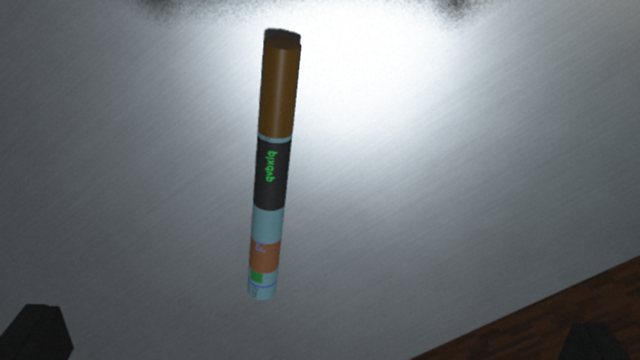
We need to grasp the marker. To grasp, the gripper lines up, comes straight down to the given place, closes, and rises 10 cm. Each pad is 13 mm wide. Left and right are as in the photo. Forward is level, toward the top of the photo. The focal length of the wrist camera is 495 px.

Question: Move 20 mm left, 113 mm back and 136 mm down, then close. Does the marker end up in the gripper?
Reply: Yes

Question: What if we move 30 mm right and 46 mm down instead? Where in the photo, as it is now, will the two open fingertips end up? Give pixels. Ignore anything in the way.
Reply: (243, 203) and (604, 215)
